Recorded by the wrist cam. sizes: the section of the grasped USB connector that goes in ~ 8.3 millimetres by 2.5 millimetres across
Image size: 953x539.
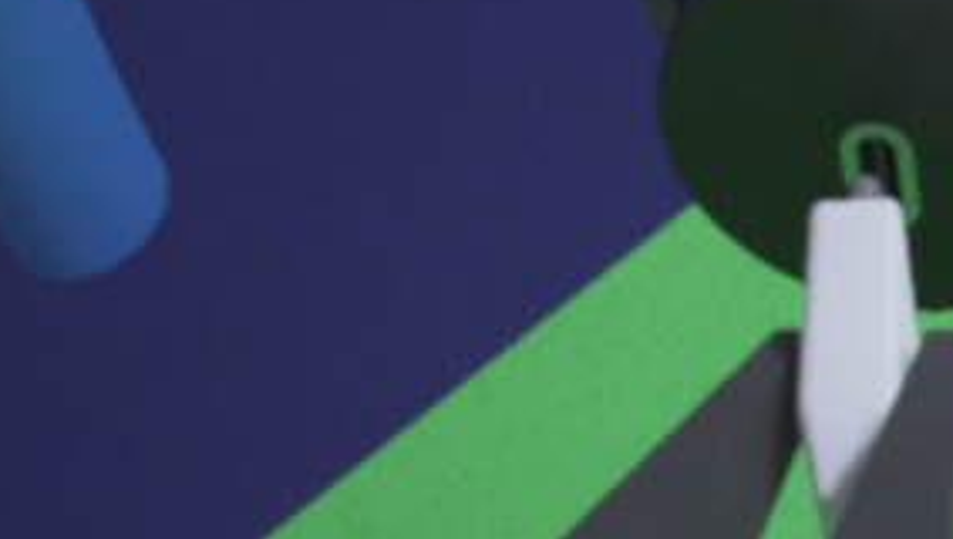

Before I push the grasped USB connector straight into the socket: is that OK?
No. Swing the grasped USB connector's tail end 5 degrees to the left and 7 degrees further from the camera, pivoting on its tip. Shift the grasped USB connector 2 mm further from the camera. Then push it straight in.
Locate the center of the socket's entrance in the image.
(880, 178)
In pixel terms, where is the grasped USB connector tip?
(868, 217)
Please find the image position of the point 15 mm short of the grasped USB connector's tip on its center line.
(863, 353)
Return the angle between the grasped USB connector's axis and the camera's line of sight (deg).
39 degrees
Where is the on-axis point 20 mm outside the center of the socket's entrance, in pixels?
(844, 372)
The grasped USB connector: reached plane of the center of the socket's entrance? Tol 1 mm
No
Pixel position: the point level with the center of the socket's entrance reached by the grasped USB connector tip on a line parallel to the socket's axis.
(878, 162)
